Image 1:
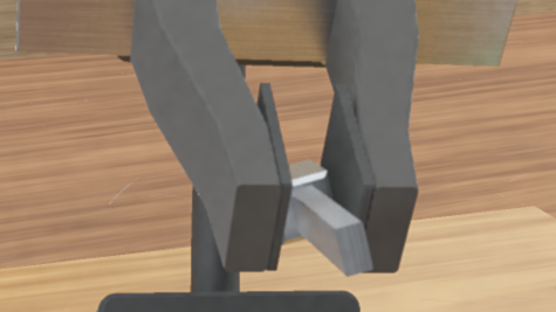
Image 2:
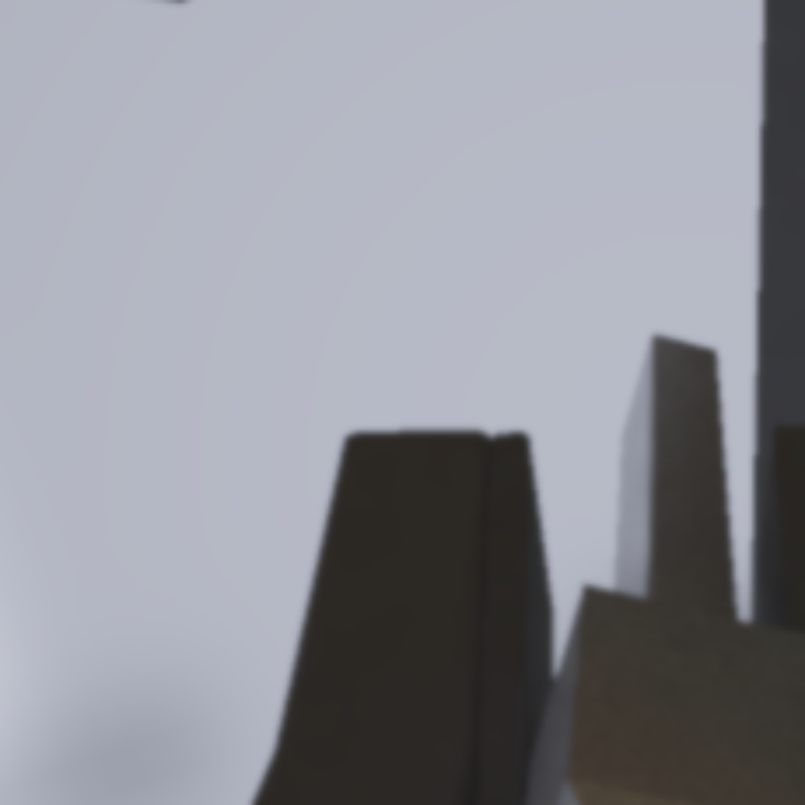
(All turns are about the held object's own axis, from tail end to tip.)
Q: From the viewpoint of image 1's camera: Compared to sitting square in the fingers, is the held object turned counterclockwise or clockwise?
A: Counterclockwise
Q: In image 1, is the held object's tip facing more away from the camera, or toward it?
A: Toward
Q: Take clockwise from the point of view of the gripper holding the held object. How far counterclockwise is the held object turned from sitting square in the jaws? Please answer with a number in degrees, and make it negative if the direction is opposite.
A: -16
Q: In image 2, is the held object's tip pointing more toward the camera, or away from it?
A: Away
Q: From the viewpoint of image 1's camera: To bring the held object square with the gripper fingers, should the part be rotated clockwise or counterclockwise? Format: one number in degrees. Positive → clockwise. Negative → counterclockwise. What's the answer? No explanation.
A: 16
